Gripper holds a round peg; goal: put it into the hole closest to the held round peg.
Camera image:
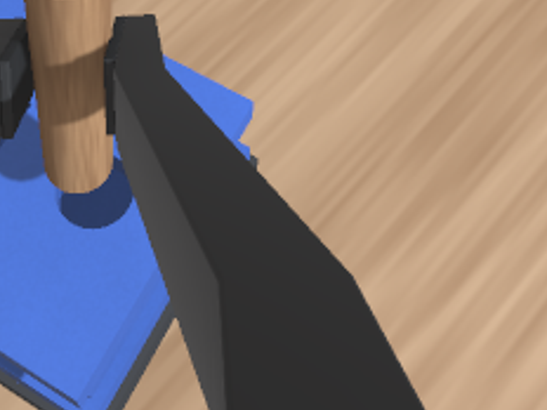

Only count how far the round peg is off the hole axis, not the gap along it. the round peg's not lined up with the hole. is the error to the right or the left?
to the left
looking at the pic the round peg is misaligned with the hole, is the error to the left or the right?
to the left
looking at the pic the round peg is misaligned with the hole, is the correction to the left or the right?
to the right
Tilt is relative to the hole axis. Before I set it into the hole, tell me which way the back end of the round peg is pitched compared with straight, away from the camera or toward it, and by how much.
Away from the camera by 2°
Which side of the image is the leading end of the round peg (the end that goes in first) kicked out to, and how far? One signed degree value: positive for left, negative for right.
5°
